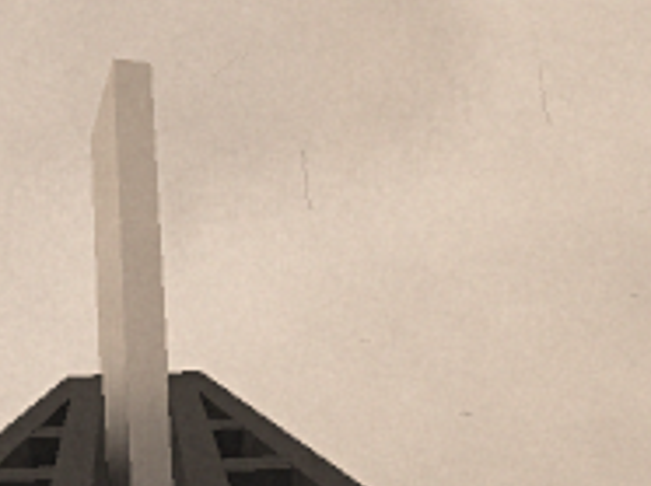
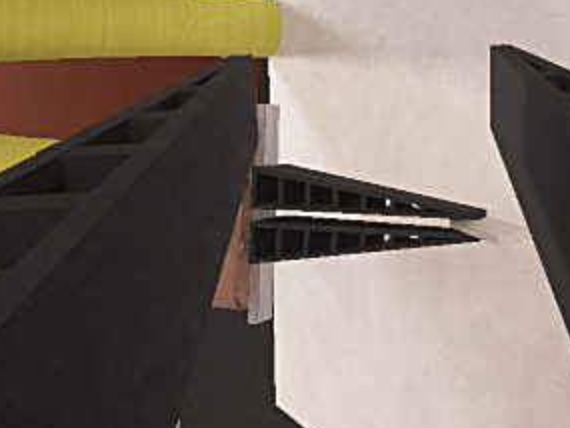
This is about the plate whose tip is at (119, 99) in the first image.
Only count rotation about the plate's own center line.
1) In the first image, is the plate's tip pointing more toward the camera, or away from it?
Away
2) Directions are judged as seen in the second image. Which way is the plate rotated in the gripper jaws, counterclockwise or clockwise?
Counterclockwise
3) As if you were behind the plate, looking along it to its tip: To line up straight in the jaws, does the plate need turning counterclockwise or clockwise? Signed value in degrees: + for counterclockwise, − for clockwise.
11.9
